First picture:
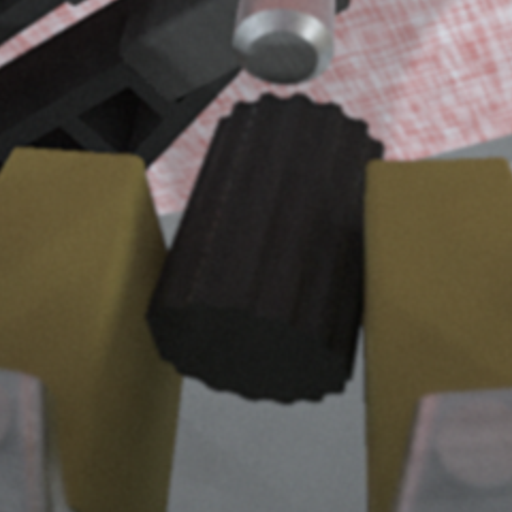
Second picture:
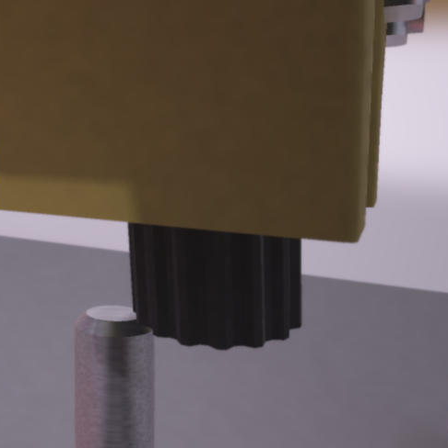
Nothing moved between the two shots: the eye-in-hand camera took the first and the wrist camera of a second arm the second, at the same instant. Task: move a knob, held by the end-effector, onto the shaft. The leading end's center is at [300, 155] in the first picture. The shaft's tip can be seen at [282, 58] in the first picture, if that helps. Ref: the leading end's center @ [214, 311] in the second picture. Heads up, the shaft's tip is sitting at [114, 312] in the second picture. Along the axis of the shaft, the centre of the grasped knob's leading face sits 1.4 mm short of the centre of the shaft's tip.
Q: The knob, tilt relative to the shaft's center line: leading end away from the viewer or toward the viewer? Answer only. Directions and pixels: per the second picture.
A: away
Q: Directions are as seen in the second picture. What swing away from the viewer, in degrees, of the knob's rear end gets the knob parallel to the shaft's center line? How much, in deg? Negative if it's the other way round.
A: 9
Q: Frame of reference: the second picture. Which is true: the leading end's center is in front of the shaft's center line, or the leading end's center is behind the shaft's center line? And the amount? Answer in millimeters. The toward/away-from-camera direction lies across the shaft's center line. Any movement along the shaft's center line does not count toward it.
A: in front, 2.4 mm
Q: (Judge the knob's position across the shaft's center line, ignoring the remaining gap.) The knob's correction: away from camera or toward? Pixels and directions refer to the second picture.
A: Away from the camera.
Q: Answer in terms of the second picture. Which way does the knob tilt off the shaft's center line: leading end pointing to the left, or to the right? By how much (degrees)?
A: right, 3 deg
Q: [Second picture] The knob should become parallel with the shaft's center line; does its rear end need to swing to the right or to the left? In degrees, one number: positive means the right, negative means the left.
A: 3
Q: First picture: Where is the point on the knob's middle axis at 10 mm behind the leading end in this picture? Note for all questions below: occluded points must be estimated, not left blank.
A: [274, 249]
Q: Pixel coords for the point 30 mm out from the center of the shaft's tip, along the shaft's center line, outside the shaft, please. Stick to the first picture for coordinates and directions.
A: [254, 420]
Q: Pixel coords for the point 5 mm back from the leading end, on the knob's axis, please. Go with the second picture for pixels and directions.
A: [212, 260]
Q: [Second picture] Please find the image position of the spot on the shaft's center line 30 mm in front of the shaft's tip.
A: [113, 18]
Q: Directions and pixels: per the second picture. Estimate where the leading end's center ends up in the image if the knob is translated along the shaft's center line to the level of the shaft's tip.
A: [213, 325]
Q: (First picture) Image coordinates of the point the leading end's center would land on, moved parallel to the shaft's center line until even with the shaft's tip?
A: [300, 143]
